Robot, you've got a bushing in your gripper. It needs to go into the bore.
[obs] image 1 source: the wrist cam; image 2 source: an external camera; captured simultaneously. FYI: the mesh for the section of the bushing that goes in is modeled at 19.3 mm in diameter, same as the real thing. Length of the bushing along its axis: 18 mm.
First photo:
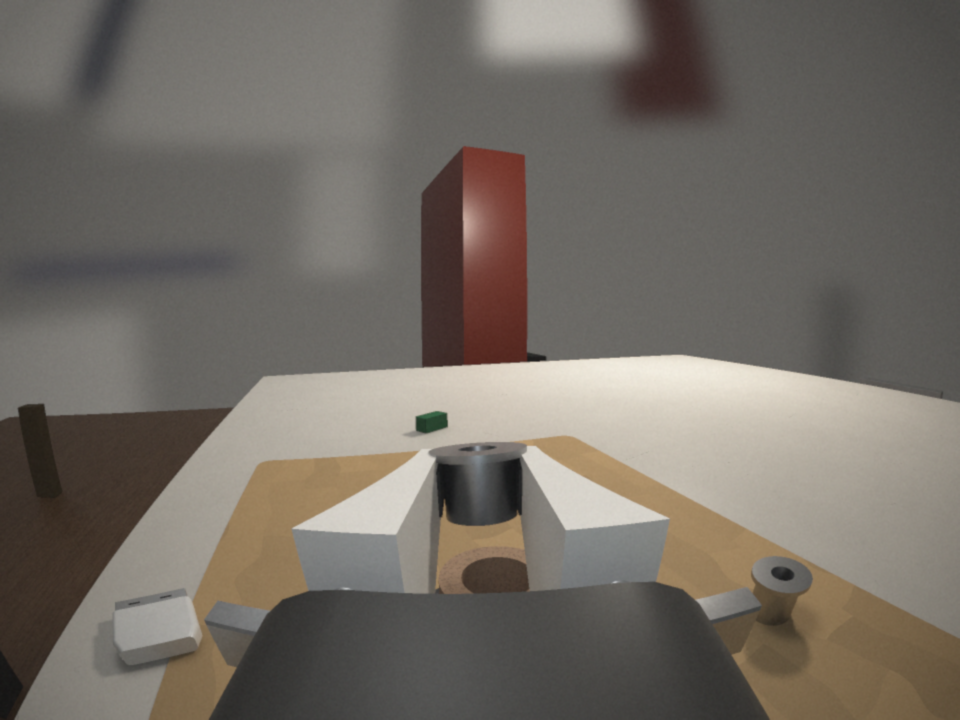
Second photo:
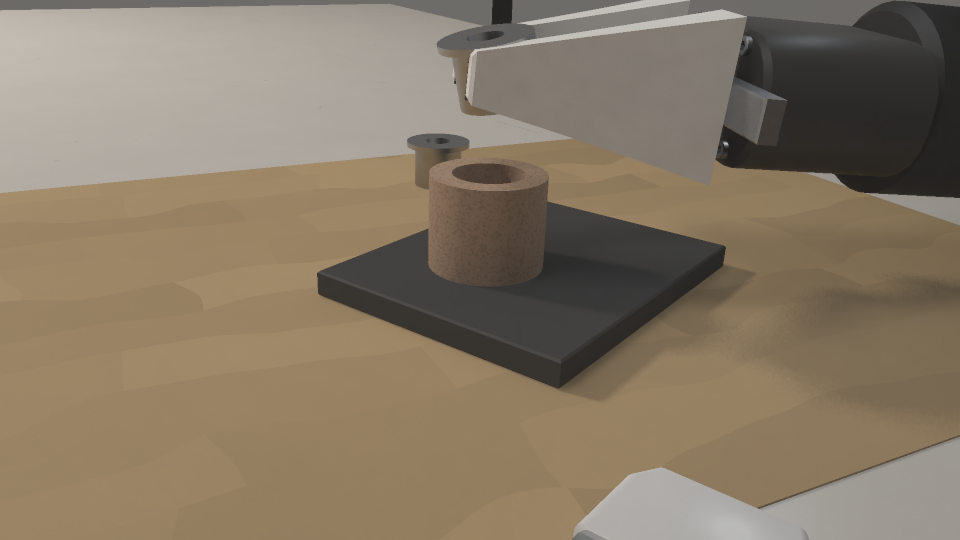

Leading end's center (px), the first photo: (481, 515)
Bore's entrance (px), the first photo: (498, 576)
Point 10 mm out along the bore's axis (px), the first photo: (498, 548)
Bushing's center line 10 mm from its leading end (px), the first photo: (479, 479)
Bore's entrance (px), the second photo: (488, 173)
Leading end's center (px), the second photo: (495, 103)
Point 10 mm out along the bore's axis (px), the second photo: (490, 139)
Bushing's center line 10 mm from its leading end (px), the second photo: (490, 67)
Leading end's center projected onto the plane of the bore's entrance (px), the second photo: (492, 177)
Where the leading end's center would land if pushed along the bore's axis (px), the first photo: (481, 577)
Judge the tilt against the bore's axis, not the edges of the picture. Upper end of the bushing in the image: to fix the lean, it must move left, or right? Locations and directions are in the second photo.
right
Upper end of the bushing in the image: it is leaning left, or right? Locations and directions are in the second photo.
left
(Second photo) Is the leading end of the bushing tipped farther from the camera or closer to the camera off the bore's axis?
Farther
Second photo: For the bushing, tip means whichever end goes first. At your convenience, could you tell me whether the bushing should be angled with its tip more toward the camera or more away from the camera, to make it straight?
Toward
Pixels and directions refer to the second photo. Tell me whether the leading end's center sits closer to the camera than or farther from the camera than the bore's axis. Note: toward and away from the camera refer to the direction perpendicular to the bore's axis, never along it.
Closer
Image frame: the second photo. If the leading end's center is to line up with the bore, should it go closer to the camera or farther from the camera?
Farther
